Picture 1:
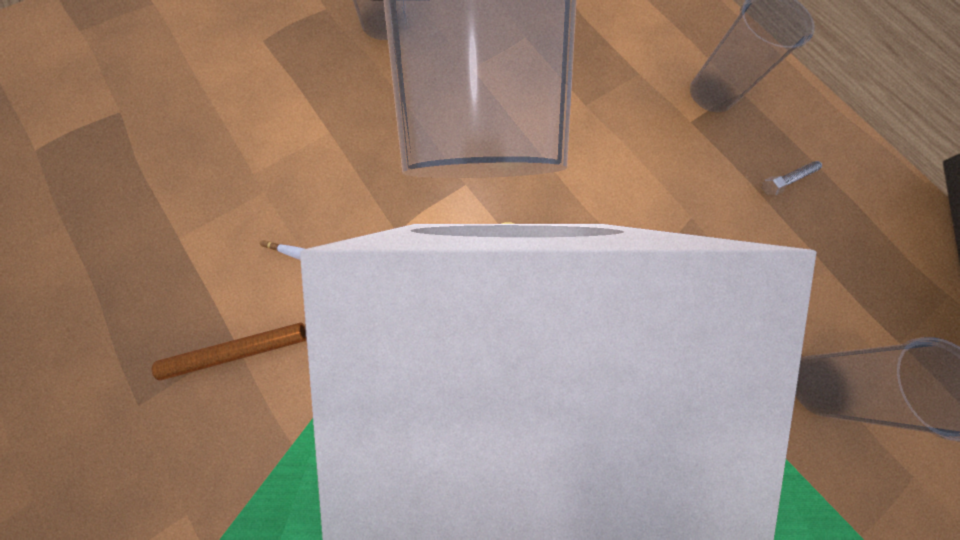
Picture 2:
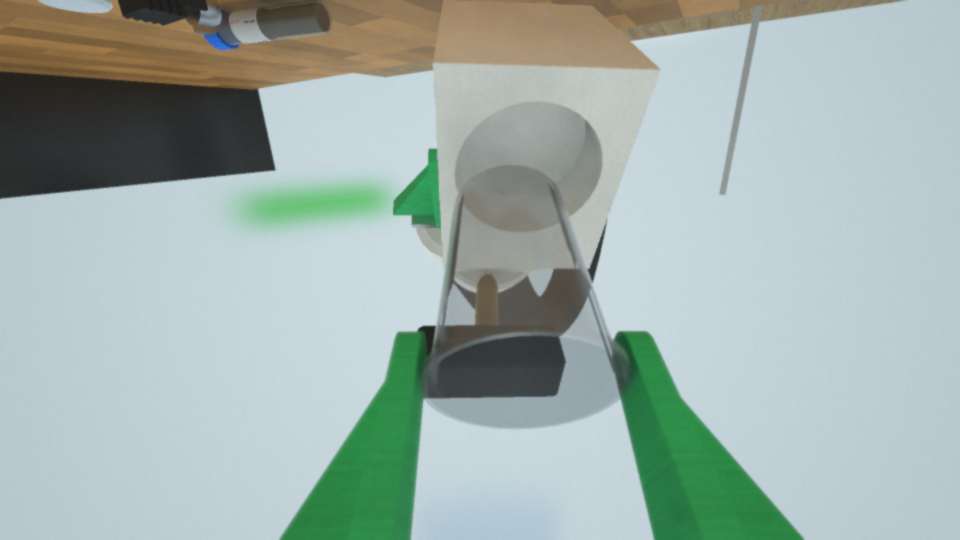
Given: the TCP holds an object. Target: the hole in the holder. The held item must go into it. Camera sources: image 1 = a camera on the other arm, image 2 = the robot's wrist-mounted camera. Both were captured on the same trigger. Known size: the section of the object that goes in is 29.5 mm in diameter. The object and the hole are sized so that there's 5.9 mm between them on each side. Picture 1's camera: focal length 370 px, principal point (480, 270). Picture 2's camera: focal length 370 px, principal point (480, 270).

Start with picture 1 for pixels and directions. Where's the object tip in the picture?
(484, 171)
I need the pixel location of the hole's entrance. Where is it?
(514, 229)
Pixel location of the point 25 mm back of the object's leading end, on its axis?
(480, 21)
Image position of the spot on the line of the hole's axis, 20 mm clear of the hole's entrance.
(516, 125)
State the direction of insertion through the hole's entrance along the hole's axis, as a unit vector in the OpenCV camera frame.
[0.00, 0.99, 0.16]
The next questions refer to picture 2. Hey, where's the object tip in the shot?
(508, 213)
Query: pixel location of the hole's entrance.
(528, 176)
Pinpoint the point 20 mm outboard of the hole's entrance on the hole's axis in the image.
(538, 220)
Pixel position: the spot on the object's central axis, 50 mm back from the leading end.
(523, 389)
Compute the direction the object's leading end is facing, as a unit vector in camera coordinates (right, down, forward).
[0.00, -0.73, 0.69]
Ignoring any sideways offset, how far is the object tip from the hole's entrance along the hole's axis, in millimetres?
10.8 mm
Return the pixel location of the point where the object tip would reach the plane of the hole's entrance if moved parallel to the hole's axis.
(505, 190)
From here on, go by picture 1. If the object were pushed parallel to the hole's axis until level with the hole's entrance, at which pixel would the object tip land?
(484, 231)
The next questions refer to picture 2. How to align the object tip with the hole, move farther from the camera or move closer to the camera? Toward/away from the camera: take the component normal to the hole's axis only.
Closer
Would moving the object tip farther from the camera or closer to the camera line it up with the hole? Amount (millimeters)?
Closer, 3.2 mm
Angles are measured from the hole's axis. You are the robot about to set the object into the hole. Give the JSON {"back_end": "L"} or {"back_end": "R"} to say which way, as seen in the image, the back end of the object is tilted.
{"back_end": "L"}
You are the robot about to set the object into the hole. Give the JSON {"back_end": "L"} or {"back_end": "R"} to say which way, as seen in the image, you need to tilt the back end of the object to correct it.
{"back_end": "R"}
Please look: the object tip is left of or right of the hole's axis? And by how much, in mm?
Left, 7.2 mm
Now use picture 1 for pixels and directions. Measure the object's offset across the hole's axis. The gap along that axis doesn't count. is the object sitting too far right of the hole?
no
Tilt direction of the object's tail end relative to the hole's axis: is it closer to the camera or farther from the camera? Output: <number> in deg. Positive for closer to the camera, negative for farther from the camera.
0.7
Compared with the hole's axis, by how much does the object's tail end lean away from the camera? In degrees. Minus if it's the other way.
-0.7
